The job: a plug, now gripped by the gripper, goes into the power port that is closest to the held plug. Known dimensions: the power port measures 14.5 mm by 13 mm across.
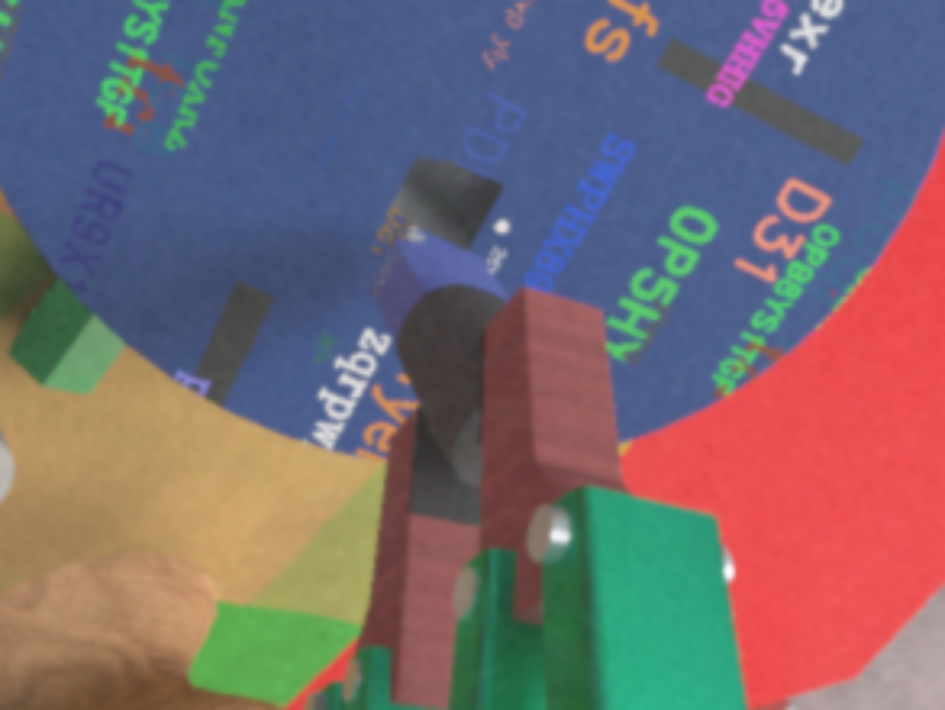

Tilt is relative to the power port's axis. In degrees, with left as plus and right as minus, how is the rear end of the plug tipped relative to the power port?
-19°
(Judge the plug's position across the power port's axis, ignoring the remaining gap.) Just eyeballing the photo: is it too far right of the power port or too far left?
It's too far left.
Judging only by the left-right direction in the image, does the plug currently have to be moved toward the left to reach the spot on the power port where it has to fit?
No
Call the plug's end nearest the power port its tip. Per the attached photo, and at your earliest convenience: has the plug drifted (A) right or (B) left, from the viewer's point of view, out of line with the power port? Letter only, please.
B
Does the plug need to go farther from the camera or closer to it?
Closer to the camera, by 7.3 mm.
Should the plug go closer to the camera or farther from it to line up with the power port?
Closer
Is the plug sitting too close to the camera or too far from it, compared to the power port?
Too far
